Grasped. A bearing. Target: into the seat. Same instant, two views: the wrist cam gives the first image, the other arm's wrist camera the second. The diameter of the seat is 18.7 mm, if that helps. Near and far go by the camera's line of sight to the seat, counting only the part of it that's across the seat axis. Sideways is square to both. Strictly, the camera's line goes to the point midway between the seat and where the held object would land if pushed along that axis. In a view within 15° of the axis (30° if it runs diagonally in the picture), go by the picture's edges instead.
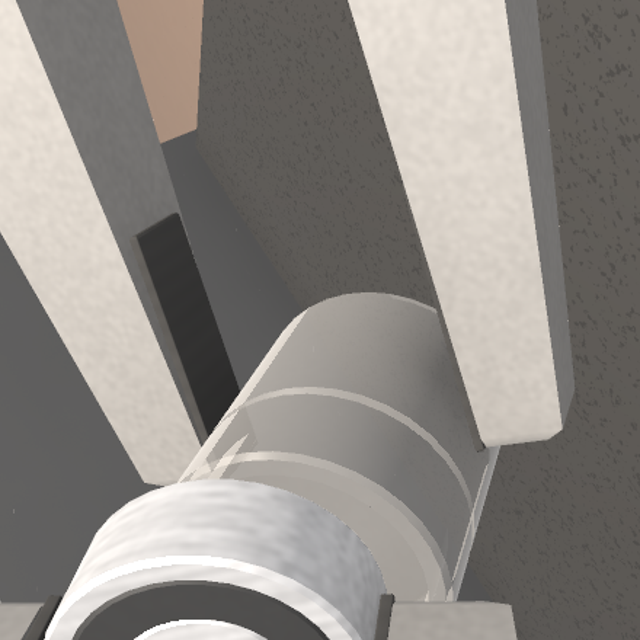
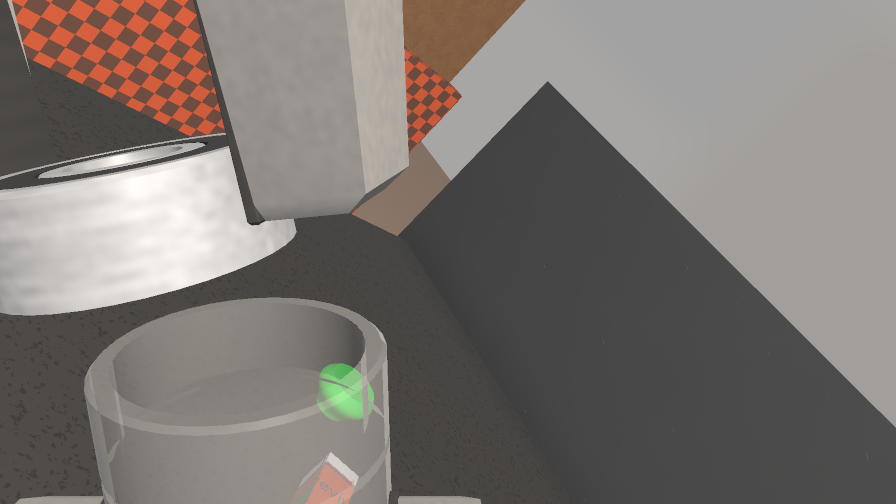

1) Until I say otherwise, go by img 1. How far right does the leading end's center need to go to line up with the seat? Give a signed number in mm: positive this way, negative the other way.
3.1
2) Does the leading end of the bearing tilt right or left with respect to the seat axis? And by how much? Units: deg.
8 degrees left
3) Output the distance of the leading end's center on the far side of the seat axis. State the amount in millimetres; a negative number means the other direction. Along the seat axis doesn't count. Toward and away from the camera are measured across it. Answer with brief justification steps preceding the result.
Img 1: leading end at (236, 600), seat at (299, 582)
Img 2: leading end at (153, 259), seat at (242, 350)
Let g be the gap along the axis, d the offset away from img 1's camera, and s the offset to the right in img 1
s ≈ -3.1 mm
In img 1 it looks 2.3 mm out along the axis: 0.74 g + 0.68 d + 0.02 s = 2.3
In img 2 it looks -4.7 mm across the axis (right is positive): 0.85 d - 0.53 s = -4.7
Solving: g = 10.0 mm, d = -7.5 mm
Answer: -7.5
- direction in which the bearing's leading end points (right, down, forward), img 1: [0.00, -0.46, 0.89]
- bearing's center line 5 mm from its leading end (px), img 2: (130, 180)
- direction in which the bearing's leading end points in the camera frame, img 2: [0.16, 0.95, 0.28]
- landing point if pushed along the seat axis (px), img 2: (173, 402)
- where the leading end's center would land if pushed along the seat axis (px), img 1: (294, 491)
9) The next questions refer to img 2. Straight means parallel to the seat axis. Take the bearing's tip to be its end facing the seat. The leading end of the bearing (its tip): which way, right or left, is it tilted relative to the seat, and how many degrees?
Right, 8°
